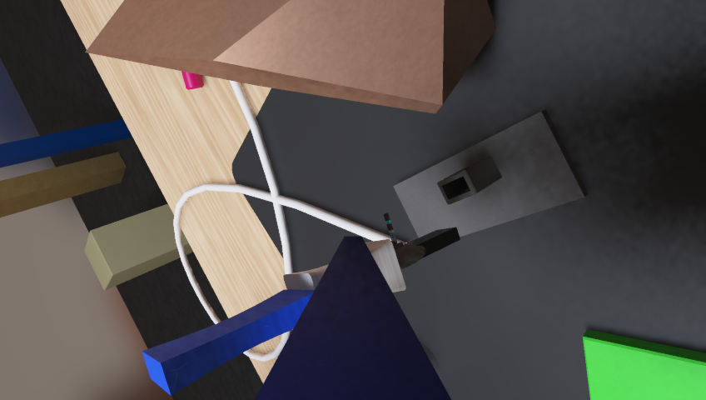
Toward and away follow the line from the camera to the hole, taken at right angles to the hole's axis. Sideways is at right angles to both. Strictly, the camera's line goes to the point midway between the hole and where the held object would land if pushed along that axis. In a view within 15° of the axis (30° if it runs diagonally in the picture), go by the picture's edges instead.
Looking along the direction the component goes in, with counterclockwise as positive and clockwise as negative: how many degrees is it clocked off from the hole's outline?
-7°
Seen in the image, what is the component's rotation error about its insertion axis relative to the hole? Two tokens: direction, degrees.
clockwise 7
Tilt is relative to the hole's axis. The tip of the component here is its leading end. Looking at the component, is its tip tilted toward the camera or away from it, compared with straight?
toward
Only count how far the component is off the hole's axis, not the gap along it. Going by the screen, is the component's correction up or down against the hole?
The correction is up on the screen.
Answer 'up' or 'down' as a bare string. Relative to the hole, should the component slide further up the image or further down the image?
up
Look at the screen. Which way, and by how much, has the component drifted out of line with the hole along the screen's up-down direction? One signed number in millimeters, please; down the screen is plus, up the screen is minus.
+10.6 mm
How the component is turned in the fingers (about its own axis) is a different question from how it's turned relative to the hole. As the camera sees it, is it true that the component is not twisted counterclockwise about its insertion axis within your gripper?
No
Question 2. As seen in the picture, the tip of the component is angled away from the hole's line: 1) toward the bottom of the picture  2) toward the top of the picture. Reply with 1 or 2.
1
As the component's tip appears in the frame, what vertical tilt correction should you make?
Tip tilted up
